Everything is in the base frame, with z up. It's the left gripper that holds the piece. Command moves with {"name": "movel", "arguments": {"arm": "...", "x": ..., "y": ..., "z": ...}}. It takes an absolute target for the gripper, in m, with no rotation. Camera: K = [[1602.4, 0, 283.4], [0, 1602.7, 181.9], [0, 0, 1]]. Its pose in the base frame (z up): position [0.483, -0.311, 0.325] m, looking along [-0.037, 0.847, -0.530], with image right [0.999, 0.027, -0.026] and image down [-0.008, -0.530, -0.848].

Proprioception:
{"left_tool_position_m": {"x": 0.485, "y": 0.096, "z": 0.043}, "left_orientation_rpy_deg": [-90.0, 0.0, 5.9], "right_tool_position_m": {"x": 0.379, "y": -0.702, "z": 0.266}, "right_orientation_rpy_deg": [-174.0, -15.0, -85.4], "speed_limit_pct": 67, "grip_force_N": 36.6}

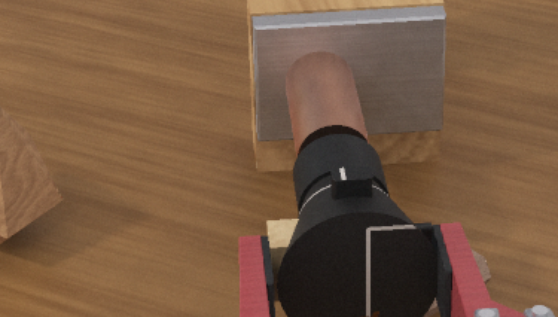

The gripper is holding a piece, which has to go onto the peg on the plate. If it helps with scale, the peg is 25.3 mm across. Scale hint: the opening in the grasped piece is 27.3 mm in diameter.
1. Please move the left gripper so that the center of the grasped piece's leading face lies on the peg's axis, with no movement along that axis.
{"name": "movel", "arguments": {"arm": "left", "x": 0.485, "y": 0.096, "z": 0.043}}
